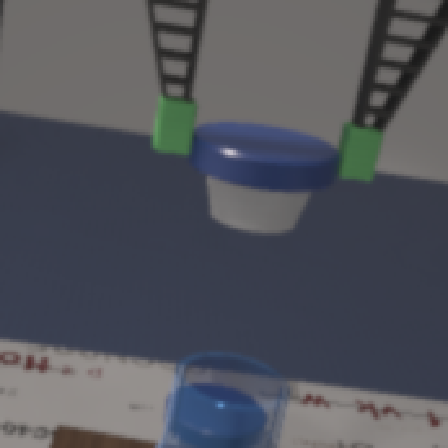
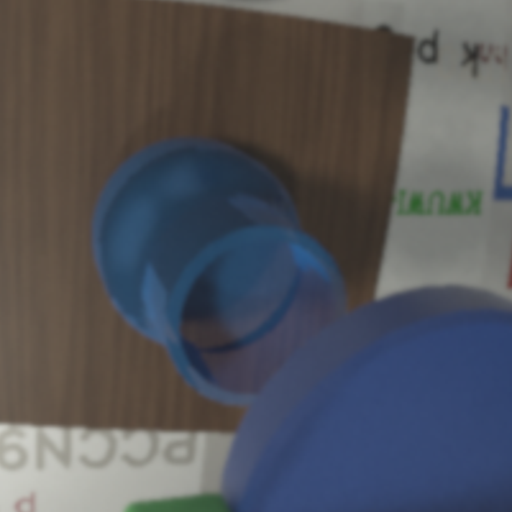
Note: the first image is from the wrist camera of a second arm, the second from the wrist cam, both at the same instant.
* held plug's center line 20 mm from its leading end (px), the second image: (420, 490)
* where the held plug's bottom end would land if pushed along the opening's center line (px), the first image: (222, 366)
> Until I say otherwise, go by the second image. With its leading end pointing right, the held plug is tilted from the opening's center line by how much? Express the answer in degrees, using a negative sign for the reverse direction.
2.0
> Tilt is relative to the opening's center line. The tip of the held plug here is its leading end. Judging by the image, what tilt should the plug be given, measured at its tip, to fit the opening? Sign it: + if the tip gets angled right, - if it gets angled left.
-2.0°
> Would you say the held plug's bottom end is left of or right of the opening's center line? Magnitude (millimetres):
left, 3 mm
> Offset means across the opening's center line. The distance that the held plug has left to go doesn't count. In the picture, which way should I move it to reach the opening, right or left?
right
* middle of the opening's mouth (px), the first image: (233, 379)
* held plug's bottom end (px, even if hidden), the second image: (357, 406)
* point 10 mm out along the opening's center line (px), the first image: (238, 351)
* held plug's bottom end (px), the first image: (252, 218)
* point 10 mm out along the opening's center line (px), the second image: (276, 339)
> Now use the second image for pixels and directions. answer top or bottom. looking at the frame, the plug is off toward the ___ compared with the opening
top
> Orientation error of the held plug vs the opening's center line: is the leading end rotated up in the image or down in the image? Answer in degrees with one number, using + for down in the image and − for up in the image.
-0.3
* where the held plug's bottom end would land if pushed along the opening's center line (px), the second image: (248, 282)
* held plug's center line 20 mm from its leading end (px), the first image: (263, 154)
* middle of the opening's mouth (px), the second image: (259, 319)
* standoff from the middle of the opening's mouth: 51 mm
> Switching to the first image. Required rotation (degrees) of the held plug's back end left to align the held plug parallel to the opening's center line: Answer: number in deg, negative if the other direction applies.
-1.9
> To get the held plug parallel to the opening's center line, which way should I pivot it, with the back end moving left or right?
right
